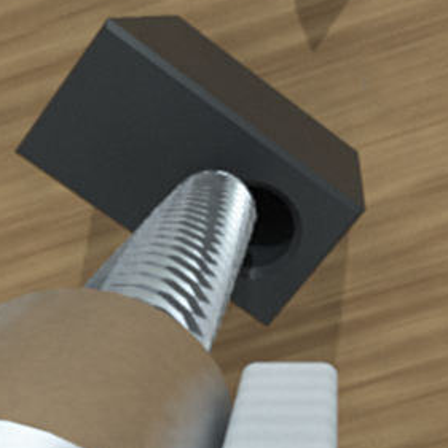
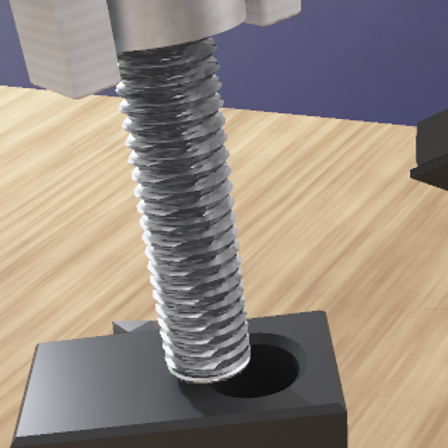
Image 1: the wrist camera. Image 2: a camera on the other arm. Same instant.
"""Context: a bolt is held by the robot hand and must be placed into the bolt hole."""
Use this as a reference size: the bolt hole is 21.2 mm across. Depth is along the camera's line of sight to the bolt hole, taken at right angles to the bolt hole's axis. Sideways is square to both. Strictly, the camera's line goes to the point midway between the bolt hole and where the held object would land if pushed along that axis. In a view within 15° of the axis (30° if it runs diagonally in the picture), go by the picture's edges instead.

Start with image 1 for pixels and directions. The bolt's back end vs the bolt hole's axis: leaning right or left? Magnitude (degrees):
1 degree right
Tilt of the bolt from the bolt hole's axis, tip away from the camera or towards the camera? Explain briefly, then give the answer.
If it were straight, the bolt would be seen about 26° from end-on
It's seen about 21° from end-on
Its back end leans 26 - 21 = 5° towards the camera, so its tip points away from the camera
=> Away
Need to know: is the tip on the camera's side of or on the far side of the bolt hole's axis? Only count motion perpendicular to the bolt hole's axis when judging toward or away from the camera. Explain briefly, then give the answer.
Image 1: tip at [213, 210], bolt hole at [249, 230]
Image 2: tip at [209, 362], bolt hole at [252, 363]
Let g be the gap along the axis, d the offset away from image 1's camera, and s the offset to the right in image 1
s ≈ -9.7 mm
In image 1 it looks -1.4 mm out along the axis: 0.44 g + 0.9 d + 0.08 s = -1.4
In image 2 it looks 1.5 mm out along the axis: 0.81 g - 0.58 d + 0.1 s = 1.5
Solving: g = 1.9 mm, d = -1.6 mm
=> Camera's side
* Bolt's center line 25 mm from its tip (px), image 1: [187, 253]
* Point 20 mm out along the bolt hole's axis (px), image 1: [232, 272]
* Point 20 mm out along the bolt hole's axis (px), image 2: [244, 288]
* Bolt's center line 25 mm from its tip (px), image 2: [194, 261]
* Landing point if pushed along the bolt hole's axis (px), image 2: [210, 369]
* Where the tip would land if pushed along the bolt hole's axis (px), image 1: [215, 207]
